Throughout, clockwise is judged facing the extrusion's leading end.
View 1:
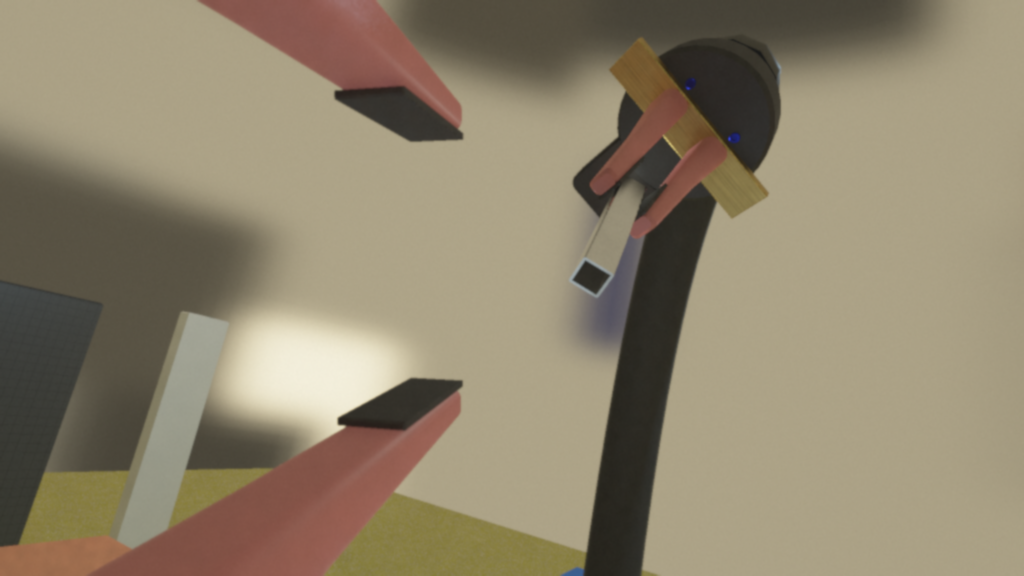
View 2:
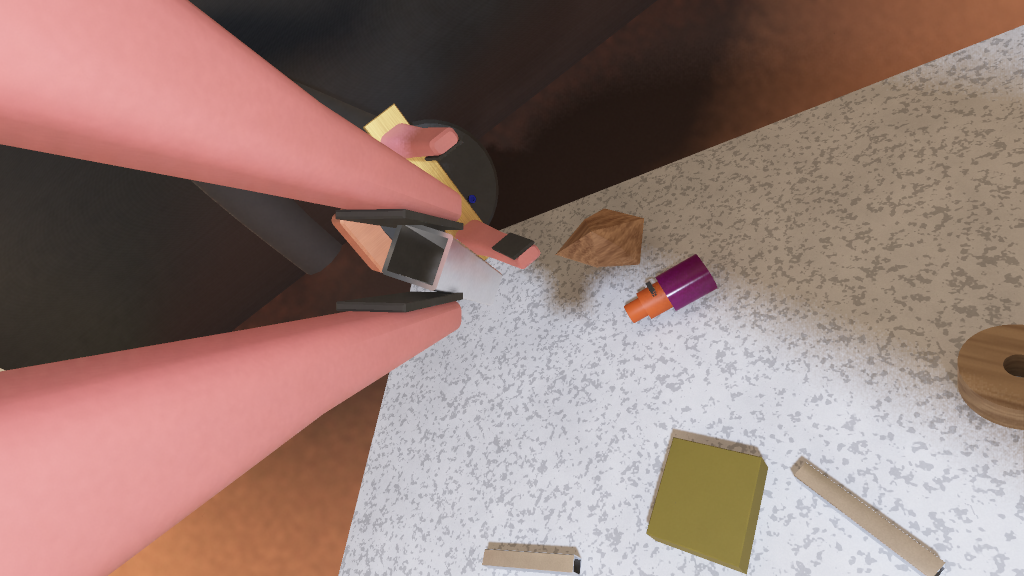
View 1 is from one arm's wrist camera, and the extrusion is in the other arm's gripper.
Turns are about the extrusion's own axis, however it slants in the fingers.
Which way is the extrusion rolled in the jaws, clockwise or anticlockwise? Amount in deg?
17° anticlockwise
